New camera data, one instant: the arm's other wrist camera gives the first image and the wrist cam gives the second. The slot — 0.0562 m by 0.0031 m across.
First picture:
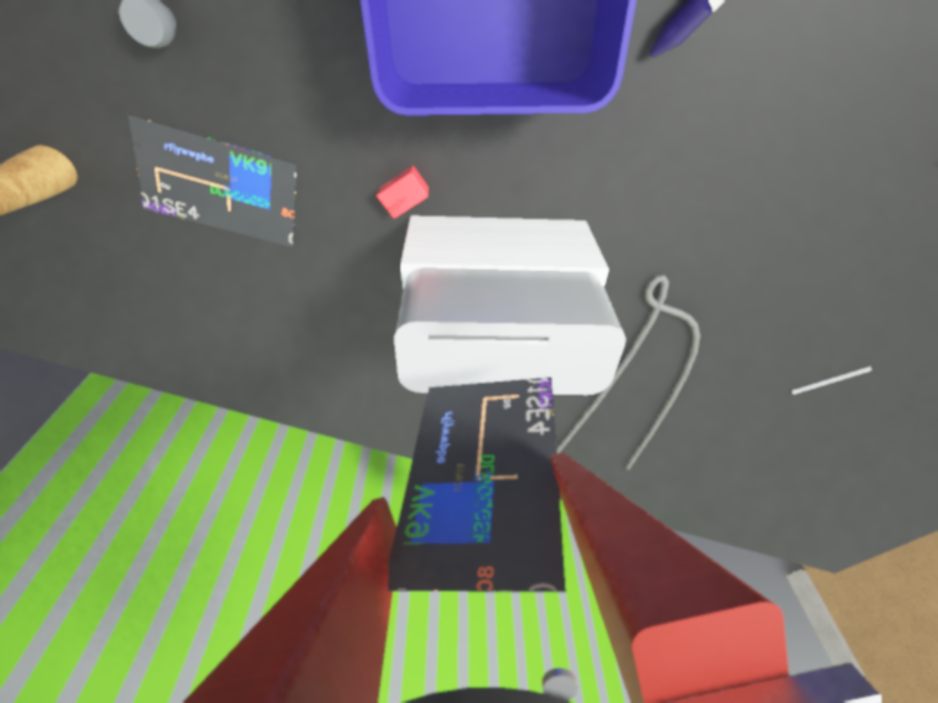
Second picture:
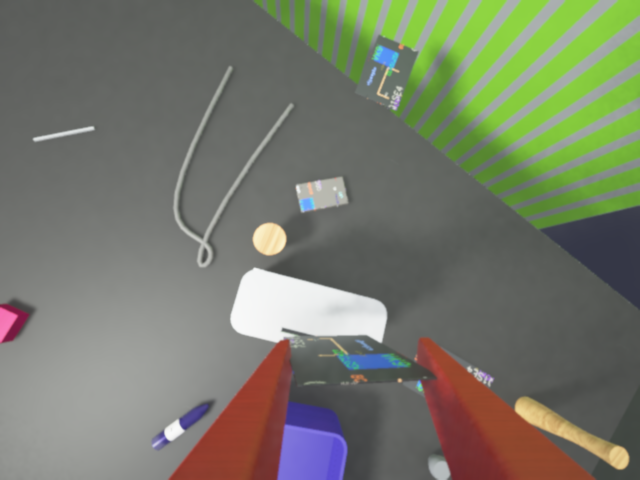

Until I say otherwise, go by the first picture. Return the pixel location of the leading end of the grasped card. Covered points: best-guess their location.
(488, 382)
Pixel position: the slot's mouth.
(488, 338)
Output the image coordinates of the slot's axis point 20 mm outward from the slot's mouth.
(490, 368)
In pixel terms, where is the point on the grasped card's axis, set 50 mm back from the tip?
(480, 482)
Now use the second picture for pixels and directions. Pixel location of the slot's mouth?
(320, 339)
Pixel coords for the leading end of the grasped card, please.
(325, 336)
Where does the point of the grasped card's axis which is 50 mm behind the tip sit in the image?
(346, 356)
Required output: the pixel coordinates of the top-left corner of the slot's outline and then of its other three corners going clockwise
(282, 327), (359, 346), (358, 350), (280, 331)
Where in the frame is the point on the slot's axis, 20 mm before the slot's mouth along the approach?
(322, 344)
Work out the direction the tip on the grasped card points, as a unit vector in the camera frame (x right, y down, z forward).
[-0.19, 0.11, 0.98]
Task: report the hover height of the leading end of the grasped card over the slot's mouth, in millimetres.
22 mm
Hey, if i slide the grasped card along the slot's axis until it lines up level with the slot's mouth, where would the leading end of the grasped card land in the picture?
(322, 331)
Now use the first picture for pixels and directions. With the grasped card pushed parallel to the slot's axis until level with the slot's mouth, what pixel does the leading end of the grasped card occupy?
(486, 348)
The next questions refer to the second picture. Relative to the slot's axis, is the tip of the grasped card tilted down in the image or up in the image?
Up
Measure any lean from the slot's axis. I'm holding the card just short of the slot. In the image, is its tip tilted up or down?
Up
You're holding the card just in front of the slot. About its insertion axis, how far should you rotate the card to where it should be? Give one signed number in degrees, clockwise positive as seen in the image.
+14°
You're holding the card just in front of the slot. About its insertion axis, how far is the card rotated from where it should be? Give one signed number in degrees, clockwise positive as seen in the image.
-14°
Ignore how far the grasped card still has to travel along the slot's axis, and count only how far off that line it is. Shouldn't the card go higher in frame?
No
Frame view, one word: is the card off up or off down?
up
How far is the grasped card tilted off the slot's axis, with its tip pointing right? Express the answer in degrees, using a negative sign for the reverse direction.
-6
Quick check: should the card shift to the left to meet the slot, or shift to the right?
It should shift to the left.
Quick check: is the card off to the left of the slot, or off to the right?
It's off to the right.
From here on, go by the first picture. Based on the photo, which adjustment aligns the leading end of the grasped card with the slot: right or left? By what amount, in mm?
Right, 1 mm
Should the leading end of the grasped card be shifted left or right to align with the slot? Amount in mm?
Right, 1 mm
